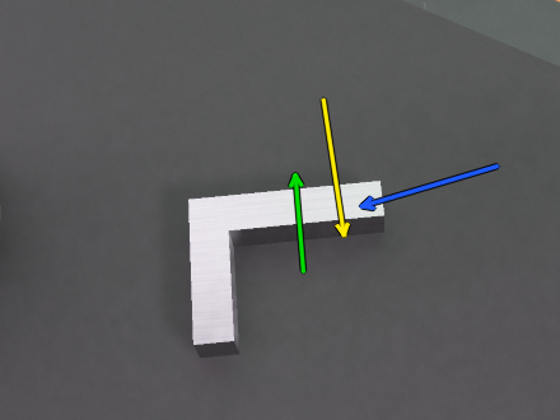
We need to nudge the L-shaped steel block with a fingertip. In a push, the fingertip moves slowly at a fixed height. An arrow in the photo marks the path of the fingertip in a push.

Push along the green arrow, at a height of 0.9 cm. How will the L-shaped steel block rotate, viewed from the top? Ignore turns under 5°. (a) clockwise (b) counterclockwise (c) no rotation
b
